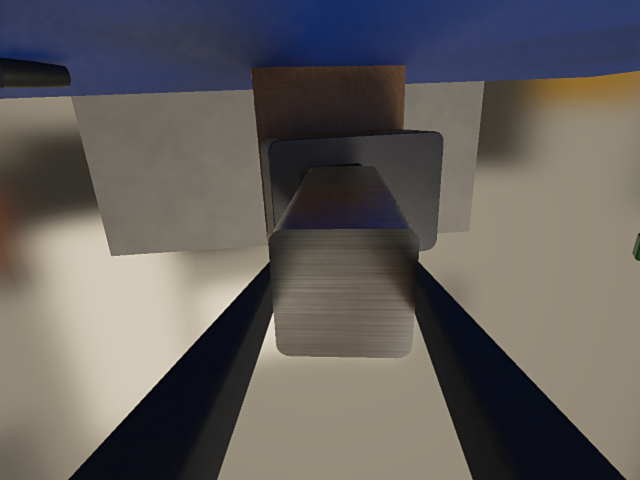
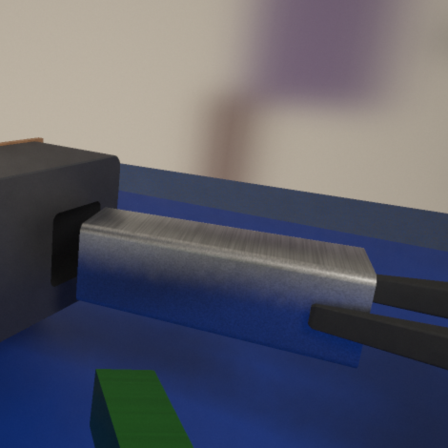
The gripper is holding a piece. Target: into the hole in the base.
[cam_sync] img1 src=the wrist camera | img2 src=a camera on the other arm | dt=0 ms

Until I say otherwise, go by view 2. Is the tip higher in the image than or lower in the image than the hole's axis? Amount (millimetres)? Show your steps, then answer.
Tip at [92, 251], hole at [76, 242]
Gap along the axis ≈ 11.7 mm
Pushed straight in, it lands at [73, 245]
Its miss has a component of 3.3 px toward the bottom of the picture
Scale that way ≈ 2.02 px/mm
Offset = 3.3 / 2.02 = 1.6 mm
=> 1.6 mm lower
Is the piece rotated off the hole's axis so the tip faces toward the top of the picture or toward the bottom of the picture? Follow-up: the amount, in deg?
7° down
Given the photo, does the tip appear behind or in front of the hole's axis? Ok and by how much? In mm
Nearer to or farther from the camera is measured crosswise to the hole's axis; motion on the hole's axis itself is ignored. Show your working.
View 2: tip at [92, 251], hole at [76, 242]
View 1: tip at [342, 200], hole at [332, 197]
Let g be the gap along the axis, d the offset away from view 2's camera, and s the offset downward in view 2
s ≈ 1.7 mm
In view 2 it looks 8.5 mm out along the axis: 0.82 g + 0.57 d = 8.5
In view 1 it looks 5.3 mm out along the axis: 0.33 g - 0.91 d - 0.25 s = 5.3
Solving: g = 11.8 mm, d = -2.0 mm
=> 2.0 mm in front
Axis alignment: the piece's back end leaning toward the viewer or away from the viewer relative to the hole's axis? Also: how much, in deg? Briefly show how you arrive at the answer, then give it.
If it were straight, the piece would be seen about 57° from end-on
It's seen about 72° from end-on
Its back end leans 72 - 57 = 15° away from the viewer, so its tip points toward the viewer
=> 15° away
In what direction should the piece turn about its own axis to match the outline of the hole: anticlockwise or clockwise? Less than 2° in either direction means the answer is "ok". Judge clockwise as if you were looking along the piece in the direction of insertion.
ok
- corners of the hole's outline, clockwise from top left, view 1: [299, 167], [363, 162], [363, 225], [302, 232]
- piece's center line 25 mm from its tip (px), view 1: [342, 212]
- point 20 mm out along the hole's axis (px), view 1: [342, 205]
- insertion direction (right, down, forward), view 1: [-0.23, -0.31, 0.92]
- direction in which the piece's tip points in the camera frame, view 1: [0.06, -0.33, 0.94]
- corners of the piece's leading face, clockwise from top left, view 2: [80, 224], [107, 205], [102, 274], [75, 302]
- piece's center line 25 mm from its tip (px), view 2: [143, 262]
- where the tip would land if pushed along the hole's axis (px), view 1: [337, 196]
